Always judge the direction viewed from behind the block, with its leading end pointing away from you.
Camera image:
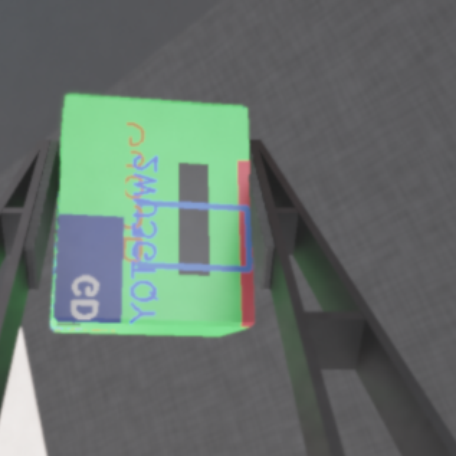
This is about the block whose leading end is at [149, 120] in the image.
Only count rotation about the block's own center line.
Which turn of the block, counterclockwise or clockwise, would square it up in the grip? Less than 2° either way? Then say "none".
counterclockwise
